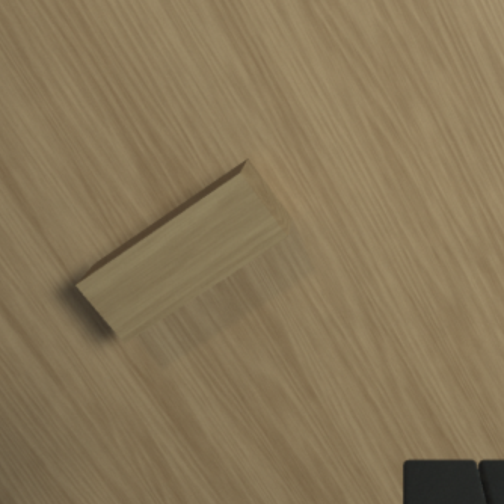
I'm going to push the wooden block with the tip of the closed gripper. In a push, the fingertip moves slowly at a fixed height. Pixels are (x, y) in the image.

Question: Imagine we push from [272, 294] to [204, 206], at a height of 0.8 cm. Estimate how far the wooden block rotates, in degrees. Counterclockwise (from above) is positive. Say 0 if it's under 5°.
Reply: 48
